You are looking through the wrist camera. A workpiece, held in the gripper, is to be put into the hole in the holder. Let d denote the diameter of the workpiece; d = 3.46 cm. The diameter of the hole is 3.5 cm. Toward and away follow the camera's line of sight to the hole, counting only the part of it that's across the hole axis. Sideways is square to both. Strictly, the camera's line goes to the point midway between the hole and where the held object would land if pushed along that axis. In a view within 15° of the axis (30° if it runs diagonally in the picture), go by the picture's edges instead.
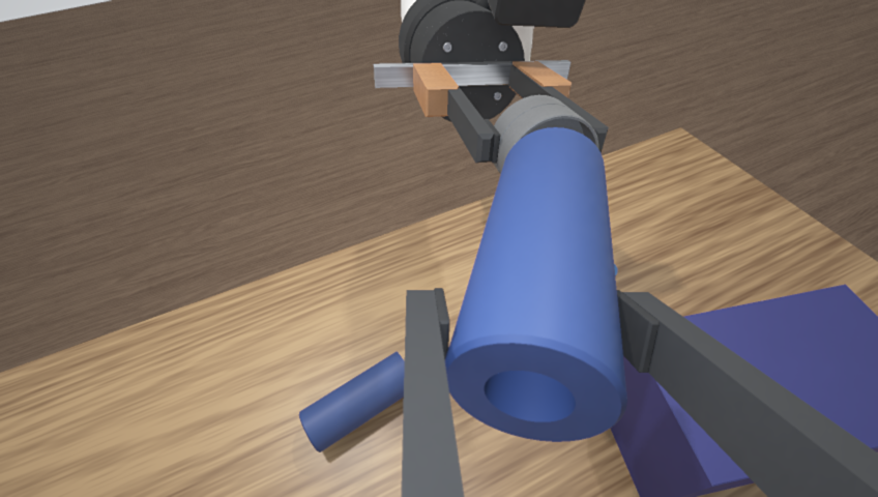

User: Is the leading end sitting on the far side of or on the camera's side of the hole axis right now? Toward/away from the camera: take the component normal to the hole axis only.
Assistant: camera's side

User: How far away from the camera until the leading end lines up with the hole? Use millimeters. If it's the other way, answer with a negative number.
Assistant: 6.0

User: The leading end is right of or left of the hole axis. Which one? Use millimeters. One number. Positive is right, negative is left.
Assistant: -2.9

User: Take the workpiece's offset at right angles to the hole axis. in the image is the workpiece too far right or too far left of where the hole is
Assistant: too far left
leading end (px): (551, 174)
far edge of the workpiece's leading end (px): (577, 209)
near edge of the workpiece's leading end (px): (524, 136)
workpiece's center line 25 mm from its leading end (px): (547, 214)
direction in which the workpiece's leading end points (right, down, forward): [0.26, -0.62, 0.74]
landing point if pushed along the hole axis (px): (538, 159)
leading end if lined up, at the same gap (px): (567, 178)
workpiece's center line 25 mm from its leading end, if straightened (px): (585, 212)
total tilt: 26°
